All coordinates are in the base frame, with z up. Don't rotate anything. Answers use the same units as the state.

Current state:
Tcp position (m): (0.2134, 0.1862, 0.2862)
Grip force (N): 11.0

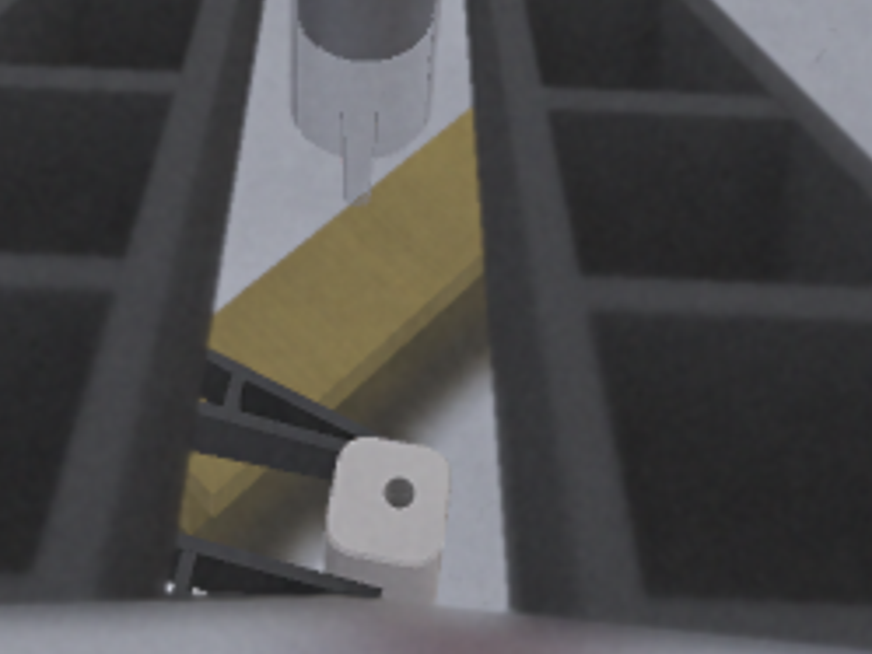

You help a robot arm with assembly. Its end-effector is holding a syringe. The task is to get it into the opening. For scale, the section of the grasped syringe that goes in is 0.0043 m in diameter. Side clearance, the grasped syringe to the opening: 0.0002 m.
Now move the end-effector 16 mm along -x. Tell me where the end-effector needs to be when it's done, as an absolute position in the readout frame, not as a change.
(0.1974, 0.1862, 0.2862)
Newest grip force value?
11.0 N
